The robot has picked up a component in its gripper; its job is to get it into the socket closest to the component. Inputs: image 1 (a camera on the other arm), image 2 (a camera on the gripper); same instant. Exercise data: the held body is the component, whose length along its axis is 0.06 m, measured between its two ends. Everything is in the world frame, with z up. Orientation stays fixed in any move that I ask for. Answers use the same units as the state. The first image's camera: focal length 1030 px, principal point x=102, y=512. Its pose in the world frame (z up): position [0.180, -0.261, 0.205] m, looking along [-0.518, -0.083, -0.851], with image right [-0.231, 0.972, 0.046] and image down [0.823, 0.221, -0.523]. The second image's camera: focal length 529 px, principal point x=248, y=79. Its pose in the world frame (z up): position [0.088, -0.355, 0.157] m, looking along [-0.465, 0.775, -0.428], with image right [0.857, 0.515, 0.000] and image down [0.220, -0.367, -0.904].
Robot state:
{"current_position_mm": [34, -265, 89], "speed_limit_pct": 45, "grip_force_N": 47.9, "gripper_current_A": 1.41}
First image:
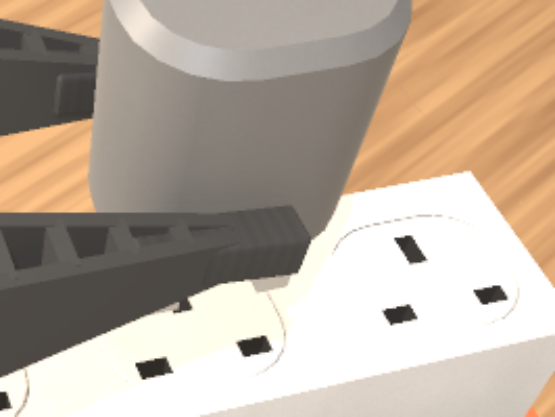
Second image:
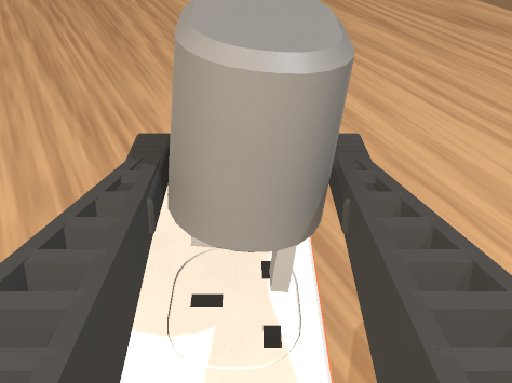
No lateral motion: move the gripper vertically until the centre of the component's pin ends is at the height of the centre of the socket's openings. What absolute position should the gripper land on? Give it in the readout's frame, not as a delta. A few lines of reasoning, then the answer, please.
Now at [34, -265, 89]
Move by [0, 0, -21]
x: 34 + 0 = 34
y: -265 + 0 = -265
z: 89 - 21 = 68
=> [34, -265, 68]
